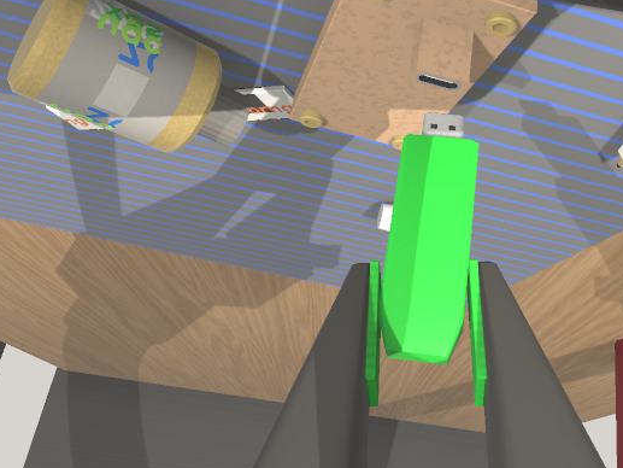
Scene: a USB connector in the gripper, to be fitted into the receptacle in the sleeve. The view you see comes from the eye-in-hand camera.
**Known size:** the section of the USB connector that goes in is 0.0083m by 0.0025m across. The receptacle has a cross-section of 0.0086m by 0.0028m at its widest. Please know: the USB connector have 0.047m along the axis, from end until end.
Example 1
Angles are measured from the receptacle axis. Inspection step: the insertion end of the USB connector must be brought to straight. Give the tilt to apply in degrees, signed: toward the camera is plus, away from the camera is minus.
3°
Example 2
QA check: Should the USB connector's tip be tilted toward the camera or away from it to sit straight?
The tip should be tilted 3° toward the camera.
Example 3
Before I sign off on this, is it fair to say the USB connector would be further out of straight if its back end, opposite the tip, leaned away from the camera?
No
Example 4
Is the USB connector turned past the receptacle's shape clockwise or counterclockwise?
counterclockwise
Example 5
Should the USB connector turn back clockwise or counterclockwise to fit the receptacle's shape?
clockwise
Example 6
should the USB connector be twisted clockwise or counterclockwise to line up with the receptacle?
clockwise
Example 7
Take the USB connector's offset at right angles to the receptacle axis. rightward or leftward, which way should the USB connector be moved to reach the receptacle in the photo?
leftward
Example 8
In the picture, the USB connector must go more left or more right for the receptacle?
More left
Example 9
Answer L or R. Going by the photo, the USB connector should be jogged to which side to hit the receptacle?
L
